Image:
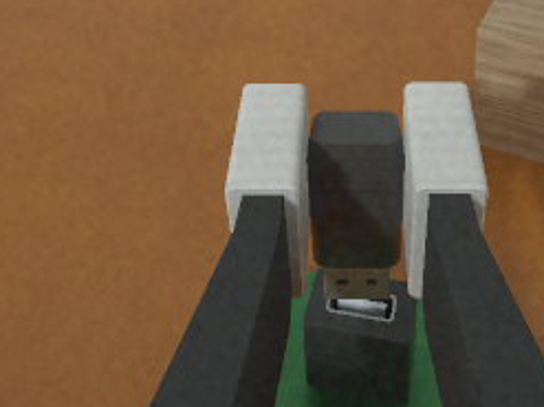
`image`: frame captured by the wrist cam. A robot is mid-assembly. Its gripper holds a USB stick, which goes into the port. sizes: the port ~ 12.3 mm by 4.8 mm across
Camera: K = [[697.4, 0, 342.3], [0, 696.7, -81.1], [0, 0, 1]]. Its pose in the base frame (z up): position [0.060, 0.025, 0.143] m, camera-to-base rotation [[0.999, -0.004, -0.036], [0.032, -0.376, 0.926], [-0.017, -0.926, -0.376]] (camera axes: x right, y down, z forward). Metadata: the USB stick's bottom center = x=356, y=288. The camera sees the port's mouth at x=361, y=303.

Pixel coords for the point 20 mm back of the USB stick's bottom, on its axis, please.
x=356, y=220
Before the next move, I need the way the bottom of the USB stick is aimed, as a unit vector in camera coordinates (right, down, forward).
[0.02, 0.86, 0.51]
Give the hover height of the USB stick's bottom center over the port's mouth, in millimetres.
9
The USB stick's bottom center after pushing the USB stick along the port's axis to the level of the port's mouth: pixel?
x=357, y=322
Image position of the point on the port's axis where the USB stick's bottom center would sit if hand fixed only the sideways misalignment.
x=361, y=270
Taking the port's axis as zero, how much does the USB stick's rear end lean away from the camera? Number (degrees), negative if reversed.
-8
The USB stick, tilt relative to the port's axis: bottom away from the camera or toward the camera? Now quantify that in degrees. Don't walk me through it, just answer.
8° away
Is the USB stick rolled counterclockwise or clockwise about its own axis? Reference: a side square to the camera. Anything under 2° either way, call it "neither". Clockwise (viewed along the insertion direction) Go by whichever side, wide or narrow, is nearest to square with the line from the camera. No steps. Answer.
neither
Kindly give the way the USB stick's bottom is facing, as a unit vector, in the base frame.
[-0.01, 0.15, -0.99]
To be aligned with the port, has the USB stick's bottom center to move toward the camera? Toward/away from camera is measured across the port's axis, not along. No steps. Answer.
No
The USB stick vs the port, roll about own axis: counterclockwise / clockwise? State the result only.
Counterclockwise
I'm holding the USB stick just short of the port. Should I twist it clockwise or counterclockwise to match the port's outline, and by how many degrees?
Clockwise, 11 degrees.
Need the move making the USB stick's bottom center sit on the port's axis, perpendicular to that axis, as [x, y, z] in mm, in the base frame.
[0.7, 4.0, 0.0]
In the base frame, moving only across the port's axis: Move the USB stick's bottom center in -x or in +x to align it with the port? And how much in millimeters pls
1 mm +x
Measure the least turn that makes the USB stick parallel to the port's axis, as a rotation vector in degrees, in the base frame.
[-8, 0, 0]
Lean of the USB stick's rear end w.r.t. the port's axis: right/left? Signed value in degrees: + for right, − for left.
0
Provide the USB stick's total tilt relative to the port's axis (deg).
8
